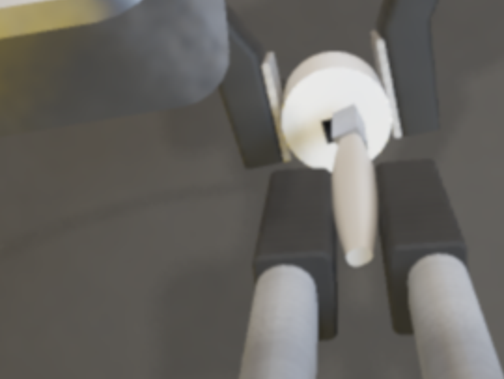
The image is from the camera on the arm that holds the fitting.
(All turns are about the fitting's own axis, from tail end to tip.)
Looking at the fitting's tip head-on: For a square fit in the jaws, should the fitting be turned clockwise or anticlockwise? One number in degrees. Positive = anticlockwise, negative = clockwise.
21
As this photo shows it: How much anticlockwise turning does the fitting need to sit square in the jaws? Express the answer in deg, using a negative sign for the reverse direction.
-21
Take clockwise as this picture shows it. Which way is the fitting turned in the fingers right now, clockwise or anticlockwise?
Anticlockwise
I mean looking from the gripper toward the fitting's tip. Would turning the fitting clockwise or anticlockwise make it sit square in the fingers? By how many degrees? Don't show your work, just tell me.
Clockwise, 21 degrees
